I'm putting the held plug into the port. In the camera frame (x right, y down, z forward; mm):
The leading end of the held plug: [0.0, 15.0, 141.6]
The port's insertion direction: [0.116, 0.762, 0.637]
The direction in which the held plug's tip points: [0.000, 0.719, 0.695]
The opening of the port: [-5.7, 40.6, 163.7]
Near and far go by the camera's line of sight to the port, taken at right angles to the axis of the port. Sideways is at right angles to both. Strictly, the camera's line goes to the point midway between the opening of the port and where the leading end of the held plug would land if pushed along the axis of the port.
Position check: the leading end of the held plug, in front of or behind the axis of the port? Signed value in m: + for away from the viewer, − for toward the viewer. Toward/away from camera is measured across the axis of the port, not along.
-0.002
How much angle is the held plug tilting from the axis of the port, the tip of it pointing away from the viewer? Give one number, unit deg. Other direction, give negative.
+5
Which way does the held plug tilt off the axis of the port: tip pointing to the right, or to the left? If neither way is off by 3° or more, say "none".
left
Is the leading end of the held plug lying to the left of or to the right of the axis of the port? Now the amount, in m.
right, 0.009 m
